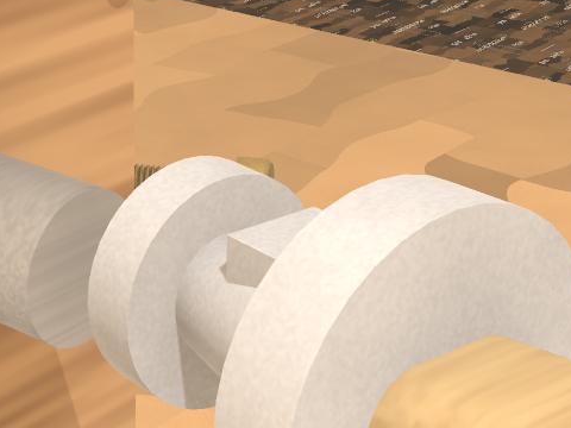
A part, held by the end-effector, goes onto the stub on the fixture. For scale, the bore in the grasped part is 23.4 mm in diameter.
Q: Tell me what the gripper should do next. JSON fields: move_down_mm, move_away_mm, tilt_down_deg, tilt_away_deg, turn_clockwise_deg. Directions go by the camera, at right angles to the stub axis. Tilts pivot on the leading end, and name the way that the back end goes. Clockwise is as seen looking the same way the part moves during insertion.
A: {"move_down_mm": 4.3, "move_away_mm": -1.0, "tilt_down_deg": -6, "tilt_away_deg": 10, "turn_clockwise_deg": 0}
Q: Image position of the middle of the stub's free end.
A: [84, 268]
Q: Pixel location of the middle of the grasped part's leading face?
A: [183, 269]
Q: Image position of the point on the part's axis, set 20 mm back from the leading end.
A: [290, 328]
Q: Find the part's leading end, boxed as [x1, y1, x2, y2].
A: [86, 155, 272, 382]
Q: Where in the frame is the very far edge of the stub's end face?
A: [130, 285]
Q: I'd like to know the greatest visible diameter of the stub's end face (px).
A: 166
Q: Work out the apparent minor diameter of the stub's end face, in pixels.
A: 101
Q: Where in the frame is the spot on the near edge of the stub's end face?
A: [34, 250]
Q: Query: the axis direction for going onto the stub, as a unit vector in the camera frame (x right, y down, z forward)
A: [-0.72, -0.18, 0.67]
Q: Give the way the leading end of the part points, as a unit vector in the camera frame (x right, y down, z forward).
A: [-0.56, -0.21, 0.80]
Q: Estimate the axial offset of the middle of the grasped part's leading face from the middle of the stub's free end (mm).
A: 14.3
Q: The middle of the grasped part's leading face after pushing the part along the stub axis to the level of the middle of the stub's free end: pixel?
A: [99, 239]
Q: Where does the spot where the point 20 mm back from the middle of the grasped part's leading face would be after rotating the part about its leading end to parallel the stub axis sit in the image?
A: [314, 317]
